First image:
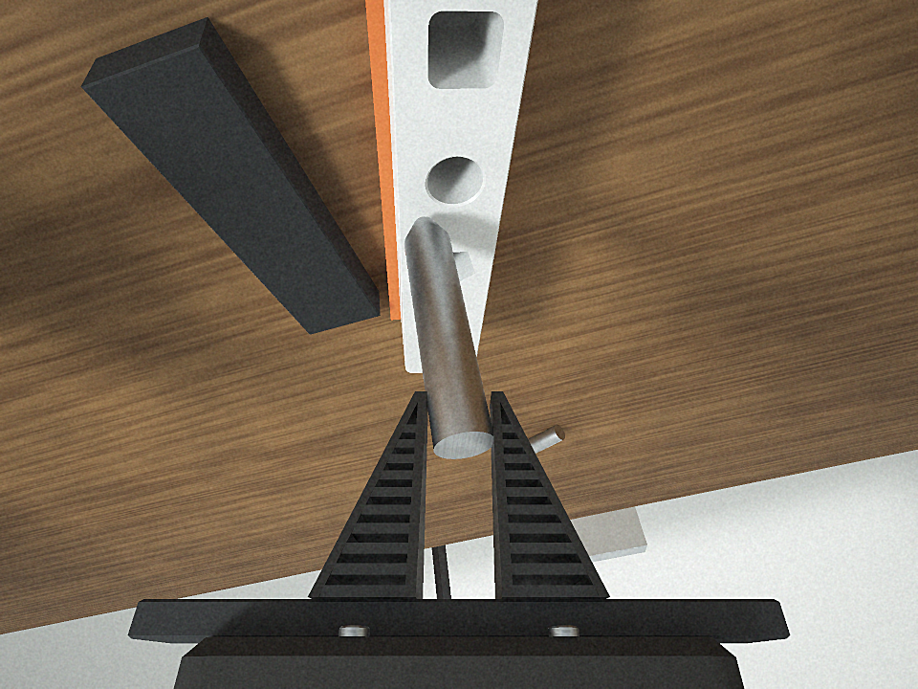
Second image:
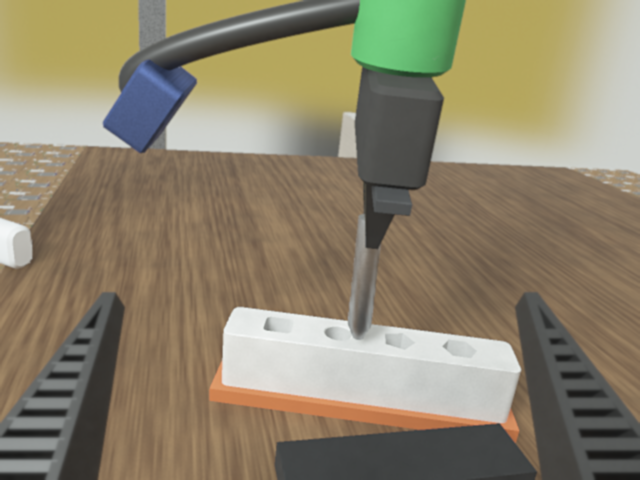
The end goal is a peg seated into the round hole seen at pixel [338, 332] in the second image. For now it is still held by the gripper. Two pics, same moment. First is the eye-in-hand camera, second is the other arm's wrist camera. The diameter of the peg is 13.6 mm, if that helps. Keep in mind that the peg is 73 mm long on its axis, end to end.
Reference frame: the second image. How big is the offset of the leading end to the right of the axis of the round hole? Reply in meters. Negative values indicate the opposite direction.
0.0117
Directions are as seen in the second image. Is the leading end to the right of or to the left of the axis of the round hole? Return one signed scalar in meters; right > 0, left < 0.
0.0117
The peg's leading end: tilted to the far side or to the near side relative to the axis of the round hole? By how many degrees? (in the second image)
Near side, 1°
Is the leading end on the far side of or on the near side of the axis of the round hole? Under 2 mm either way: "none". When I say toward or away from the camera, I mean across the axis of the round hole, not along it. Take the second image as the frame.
Near side
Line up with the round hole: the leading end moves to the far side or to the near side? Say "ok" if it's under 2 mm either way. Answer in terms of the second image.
Far side
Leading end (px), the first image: (423, 224)
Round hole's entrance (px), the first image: (455, 182)
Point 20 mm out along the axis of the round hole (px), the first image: (465, 230)
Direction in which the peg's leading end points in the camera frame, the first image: [-0.16, -0.80, 0.57]
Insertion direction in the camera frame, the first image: [-0.13, -0.82, 0.55]
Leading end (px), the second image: (357, 337)
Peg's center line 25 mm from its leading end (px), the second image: (362, 298)
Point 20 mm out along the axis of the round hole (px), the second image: (342, 303)
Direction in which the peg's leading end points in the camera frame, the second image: [-0.07, 0.94, 0.34]
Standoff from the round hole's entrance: 0.0044 m
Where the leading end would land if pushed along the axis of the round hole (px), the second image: (357, 343)
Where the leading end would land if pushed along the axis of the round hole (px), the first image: (422, 214)
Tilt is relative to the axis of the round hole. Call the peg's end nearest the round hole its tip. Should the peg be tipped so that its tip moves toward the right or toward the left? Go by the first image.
Its tip should move toward the right.
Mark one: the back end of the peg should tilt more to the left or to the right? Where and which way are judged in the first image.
left
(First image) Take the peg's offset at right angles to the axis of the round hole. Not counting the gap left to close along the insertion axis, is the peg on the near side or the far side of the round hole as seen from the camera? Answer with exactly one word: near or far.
far
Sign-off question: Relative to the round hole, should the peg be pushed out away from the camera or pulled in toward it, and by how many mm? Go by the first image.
In toward the camera, 9.7 mm
